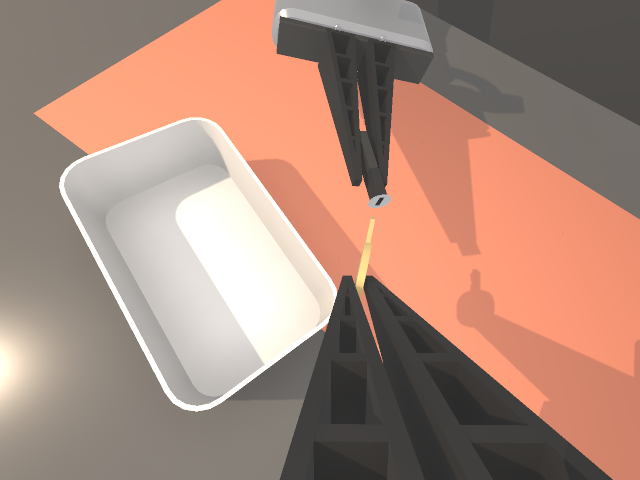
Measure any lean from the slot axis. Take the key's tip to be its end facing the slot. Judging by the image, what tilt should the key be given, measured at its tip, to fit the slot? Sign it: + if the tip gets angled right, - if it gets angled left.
-23°
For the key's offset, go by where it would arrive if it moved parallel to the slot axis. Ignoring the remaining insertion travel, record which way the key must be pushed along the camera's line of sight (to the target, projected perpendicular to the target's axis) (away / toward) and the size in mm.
Away, 7 mm
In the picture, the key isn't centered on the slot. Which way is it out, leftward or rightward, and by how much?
Leftward, 6 mm
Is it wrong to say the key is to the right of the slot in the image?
Yes
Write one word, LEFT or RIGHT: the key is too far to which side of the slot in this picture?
LEFT
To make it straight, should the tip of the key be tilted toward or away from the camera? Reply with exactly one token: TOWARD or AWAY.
TOWARD
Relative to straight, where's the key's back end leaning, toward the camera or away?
It's leaning toward the camera.
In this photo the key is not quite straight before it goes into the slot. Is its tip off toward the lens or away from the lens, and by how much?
Away from the lens, 11°
